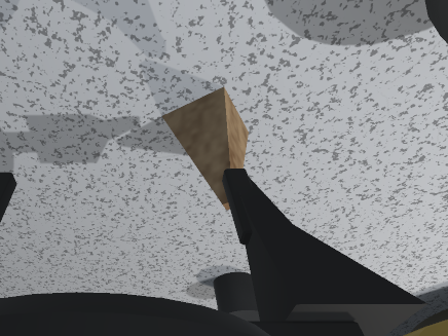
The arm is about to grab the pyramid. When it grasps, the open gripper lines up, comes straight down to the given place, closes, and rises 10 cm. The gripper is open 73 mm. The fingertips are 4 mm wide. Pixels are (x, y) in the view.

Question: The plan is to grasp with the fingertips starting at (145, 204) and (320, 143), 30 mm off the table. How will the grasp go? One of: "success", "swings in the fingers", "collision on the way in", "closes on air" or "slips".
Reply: success
